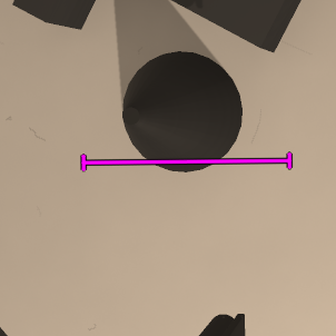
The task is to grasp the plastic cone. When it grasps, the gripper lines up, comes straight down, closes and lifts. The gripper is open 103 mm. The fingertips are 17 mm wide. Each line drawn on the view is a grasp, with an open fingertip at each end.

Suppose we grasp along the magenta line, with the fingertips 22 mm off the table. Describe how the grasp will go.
A finger catches its edge, and pushes it aside.
